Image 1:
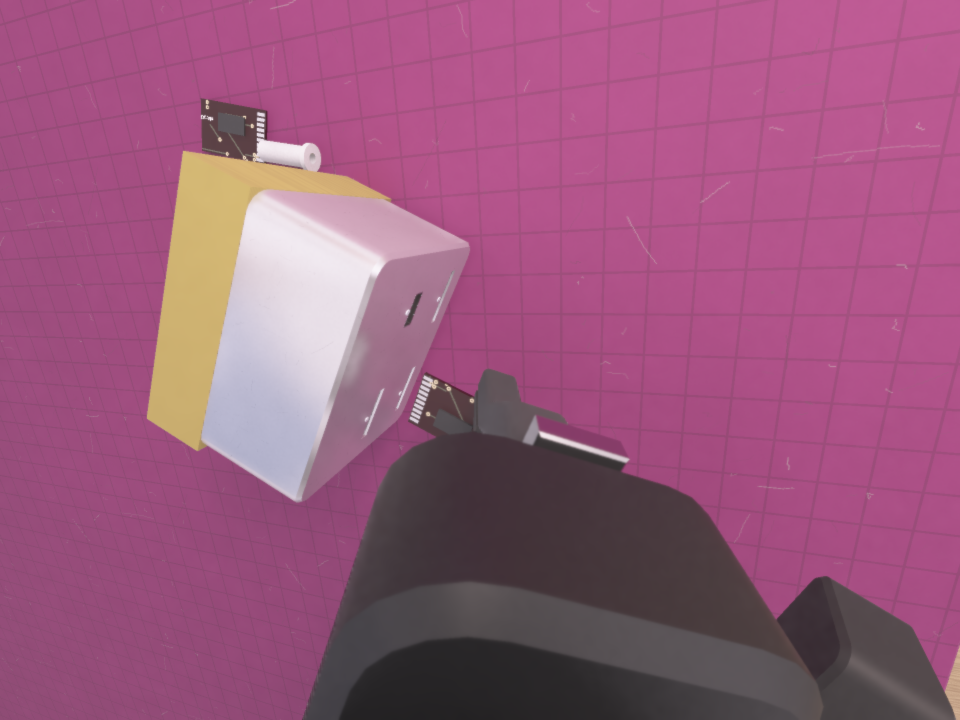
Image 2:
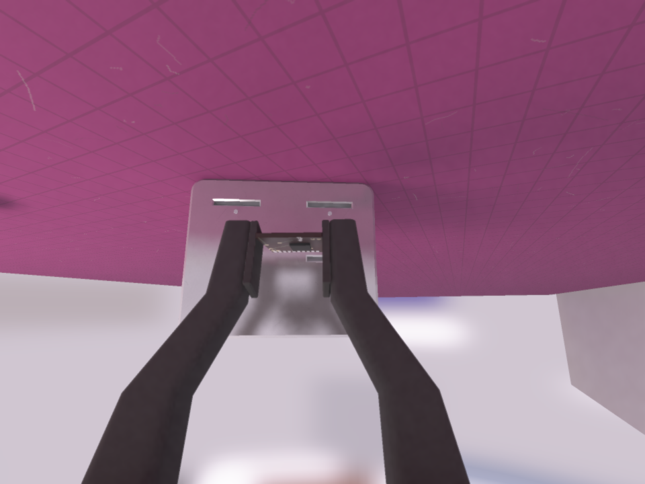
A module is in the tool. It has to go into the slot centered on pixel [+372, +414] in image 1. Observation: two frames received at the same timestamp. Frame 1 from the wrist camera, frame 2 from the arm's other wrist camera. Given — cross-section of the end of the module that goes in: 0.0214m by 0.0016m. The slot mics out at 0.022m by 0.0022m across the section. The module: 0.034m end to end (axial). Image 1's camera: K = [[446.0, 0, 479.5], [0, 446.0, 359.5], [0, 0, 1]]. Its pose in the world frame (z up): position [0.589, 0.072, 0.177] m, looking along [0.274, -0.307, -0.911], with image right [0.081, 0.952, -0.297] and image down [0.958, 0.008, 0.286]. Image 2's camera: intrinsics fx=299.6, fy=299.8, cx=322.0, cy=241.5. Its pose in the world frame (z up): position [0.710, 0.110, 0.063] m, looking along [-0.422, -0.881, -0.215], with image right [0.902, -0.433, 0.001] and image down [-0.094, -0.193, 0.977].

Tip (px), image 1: (416, 397)
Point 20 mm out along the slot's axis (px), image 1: (417, 440)
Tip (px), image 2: (297, 250)
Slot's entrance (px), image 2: (330, 258)
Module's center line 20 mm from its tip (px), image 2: (293, 242)
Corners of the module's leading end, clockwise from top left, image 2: (272, 248), (322, 248), (322, 251), (272, 252)
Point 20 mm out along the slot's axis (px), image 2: (334, 251)
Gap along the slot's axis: 13 mm
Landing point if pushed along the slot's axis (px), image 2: (297, 255)
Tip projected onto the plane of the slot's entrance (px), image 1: (387, 380)
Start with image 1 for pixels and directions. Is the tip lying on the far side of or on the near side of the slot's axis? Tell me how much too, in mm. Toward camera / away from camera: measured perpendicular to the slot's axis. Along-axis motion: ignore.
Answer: Near side, 7 mm
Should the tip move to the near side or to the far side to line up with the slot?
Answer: Far side
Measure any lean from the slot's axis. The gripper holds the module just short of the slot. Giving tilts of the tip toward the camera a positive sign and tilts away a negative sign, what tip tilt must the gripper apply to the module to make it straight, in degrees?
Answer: +4°
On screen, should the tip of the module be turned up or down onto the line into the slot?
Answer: up
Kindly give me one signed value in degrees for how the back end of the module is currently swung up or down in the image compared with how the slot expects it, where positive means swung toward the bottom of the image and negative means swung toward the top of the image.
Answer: -2°
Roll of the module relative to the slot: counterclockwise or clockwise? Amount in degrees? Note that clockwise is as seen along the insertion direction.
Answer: Counterclockwise, 1°
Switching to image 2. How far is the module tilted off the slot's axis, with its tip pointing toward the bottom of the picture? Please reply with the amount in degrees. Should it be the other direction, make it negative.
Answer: -2
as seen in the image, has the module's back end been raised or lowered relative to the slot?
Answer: it's been lowered.
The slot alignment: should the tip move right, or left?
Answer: Right
